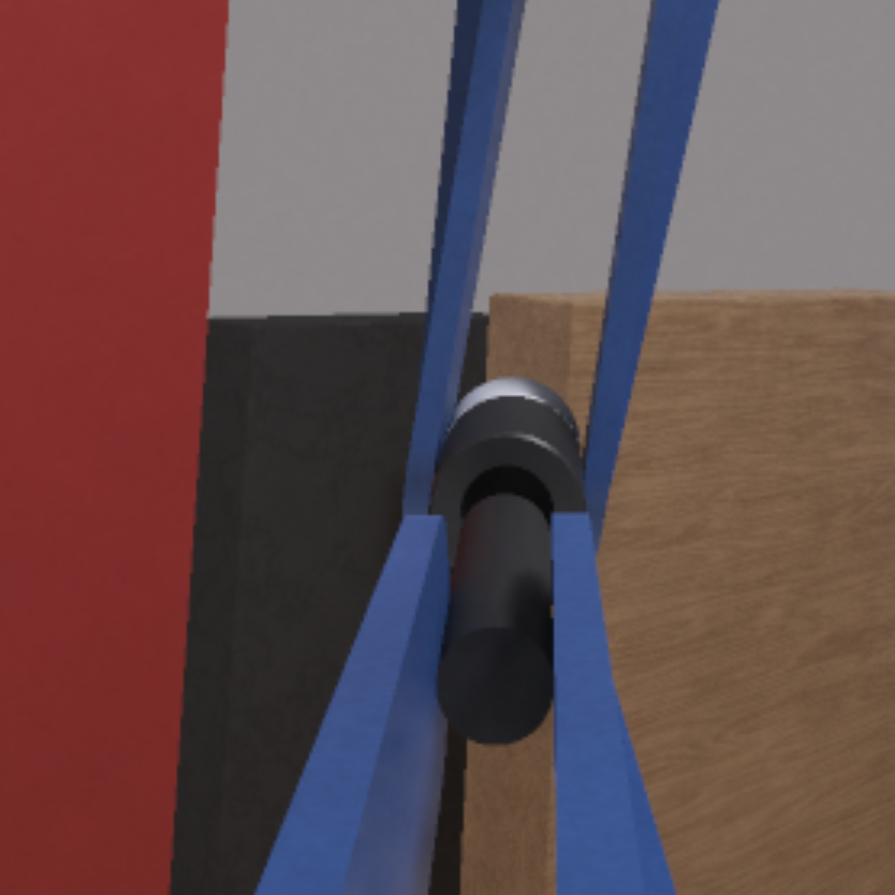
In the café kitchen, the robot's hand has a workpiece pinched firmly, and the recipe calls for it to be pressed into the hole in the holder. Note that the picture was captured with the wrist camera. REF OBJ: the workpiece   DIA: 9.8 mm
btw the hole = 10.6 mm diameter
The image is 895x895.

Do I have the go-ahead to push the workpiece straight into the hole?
Yes. It's lined up and straight, so guide it straight in.
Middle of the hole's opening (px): [507, 511]
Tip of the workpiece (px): [505, 539]
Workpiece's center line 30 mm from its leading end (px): [497, 647]
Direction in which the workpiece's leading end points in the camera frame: [0.01, 0.00, 1.00]
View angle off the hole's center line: 17°
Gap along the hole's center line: 9.5 mm
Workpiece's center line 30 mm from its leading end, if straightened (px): [495, 648]
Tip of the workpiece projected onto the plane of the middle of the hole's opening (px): [507, 512]
